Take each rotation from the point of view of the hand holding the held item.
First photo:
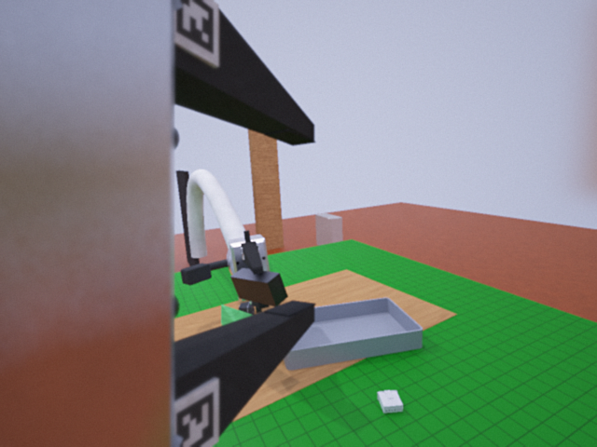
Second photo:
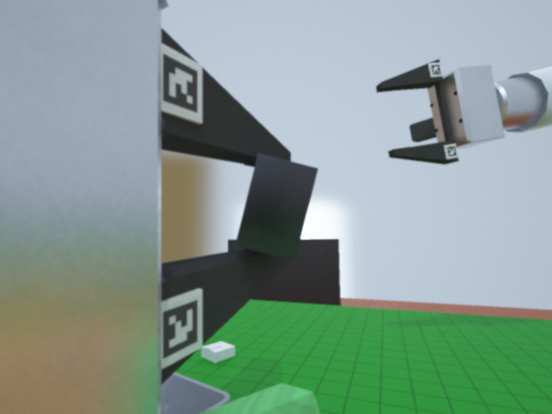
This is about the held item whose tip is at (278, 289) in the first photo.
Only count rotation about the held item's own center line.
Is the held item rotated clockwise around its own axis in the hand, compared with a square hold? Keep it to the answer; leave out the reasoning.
Yes

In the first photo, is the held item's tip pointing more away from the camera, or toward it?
Toward

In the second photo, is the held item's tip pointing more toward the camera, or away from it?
Away
